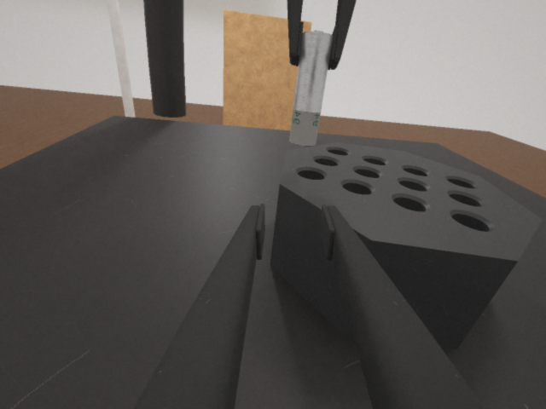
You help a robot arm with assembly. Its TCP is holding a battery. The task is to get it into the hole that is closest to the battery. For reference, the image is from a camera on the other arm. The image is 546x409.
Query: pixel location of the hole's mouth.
(311, 173)
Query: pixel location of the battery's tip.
(302, 142)
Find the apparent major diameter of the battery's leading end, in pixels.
26
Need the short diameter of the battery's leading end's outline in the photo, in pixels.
6
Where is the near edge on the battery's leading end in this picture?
(301, 145)
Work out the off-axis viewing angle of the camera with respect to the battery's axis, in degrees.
77
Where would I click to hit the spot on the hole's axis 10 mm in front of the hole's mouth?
(313, 160)
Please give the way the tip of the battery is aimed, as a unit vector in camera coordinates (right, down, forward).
[-0.11, 0.90, 0.41]
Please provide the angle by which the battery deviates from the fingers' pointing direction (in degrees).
26
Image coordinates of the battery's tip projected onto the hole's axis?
(316, 144)
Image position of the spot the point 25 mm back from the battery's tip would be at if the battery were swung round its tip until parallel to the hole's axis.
(308, 105)
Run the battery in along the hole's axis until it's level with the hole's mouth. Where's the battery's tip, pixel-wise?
(298, 171)
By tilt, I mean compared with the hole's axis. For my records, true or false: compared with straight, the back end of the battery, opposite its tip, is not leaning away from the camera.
False
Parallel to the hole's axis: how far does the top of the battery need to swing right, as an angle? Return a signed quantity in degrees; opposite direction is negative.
1
